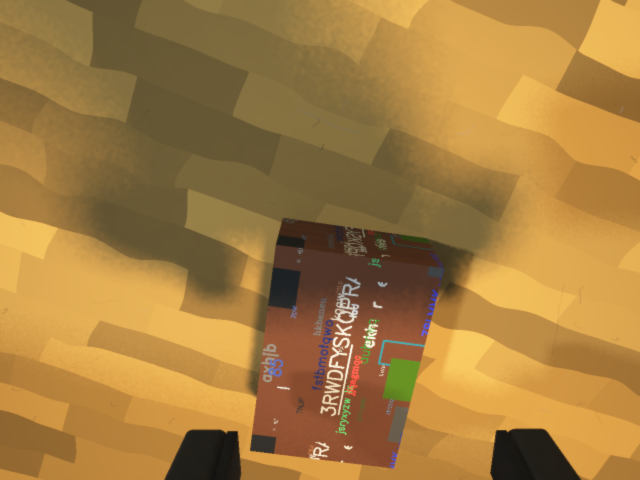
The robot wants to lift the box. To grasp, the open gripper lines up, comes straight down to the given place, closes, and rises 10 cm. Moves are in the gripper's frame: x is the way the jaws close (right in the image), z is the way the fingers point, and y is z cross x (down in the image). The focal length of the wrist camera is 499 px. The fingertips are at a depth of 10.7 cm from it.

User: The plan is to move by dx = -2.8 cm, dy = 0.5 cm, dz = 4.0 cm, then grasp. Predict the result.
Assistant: A finger hits the box on the way in.

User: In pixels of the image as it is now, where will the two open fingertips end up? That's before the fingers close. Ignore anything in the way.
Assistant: (167, 363) and (350, 362)

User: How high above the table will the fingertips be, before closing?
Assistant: 1.4 cm

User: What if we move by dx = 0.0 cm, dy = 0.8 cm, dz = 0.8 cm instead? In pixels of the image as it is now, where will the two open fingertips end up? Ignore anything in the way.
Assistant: (247, 452) and (477, 452)

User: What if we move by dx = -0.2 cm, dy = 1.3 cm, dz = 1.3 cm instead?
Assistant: (245, 453) and (463, 452)

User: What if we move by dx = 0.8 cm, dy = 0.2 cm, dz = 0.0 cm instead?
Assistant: (279, 459) and (530, 458)
